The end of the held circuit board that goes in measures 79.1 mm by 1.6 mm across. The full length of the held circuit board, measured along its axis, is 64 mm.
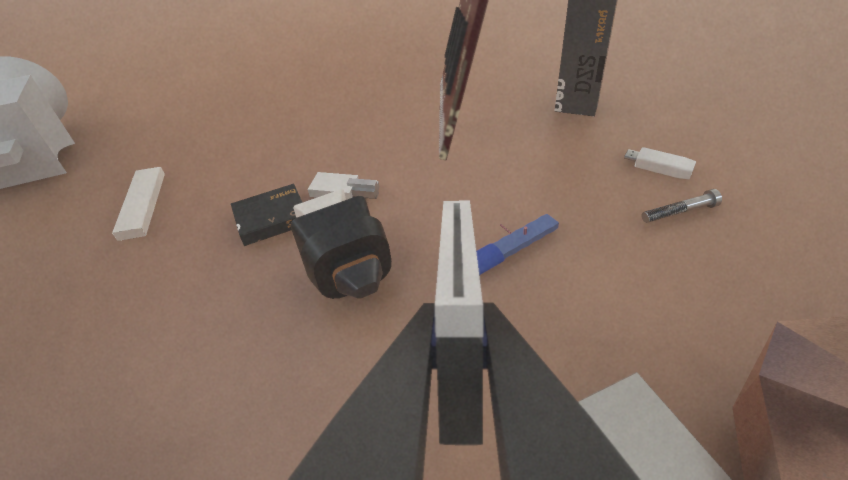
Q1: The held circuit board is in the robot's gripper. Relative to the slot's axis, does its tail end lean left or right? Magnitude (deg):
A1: 15° right

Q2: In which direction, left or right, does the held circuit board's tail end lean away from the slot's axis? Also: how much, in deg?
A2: 15° right

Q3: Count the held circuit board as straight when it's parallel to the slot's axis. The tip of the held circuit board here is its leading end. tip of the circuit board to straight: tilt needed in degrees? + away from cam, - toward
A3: -9°

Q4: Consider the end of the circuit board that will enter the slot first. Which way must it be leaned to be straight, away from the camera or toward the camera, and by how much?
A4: Toward the camera, 9°

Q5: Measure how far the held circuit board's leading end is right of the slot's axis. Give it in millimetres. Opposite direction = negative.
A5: -3.4

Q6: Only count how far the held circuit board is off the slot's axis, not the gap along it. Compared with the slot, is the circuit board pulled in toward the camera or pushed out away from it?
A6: Pushed out

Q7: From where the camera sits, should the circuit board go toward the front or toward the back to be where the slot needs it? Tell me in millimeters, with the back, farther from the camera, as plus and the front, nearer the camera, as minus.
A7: -4.0 mm

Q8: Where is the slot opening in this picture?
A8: (457, 237)

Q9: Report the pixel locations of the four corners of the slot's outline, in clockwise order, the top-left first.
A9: (453, 204), (460, 203), (464, 295), (452, 295)

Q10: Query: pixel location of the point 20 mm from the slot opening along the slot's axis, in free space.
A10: (456, 166)

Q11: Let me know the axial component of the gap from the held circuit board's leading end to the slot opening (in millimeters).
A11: 33.5

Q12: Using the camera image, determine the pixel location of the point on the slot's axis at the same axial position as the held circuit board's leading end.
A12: (455, 113)

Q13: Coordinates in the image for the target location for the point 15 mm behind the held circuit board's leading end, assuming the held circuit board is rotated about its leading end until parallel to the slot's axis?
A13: (440, 52)

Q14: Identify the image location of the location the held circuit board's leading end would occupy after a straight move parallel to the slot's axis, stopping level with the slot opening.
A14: (445, 233)

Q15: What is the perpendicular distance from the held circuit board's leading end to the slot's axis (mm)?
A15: 5.3
